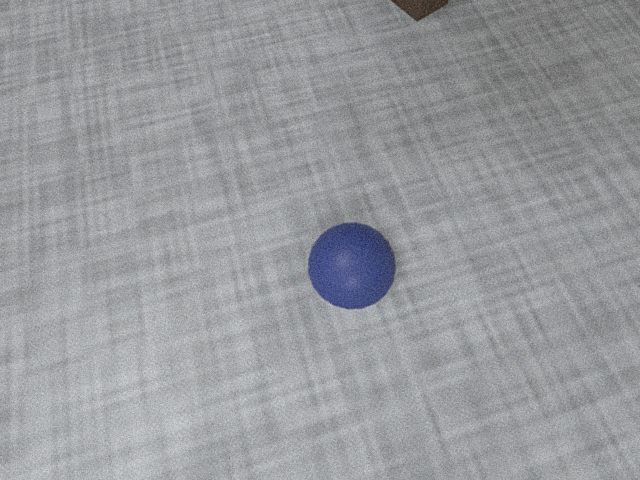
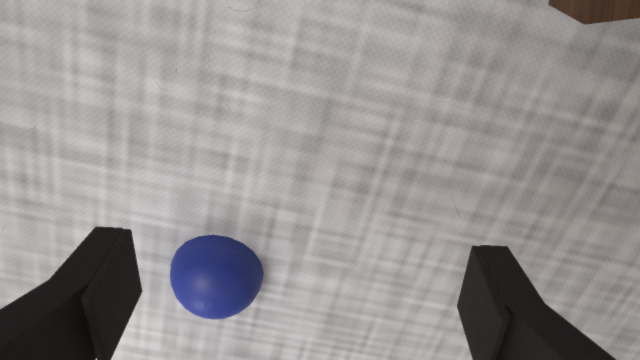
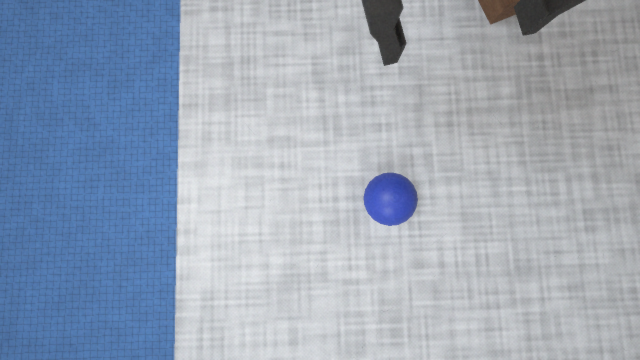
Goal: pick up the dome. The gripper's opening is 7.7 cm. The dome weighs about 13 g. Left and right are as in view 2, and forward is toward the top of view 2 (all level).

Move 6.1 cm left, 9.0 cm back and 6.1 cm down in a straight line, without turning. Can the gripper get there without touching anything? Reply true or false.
true
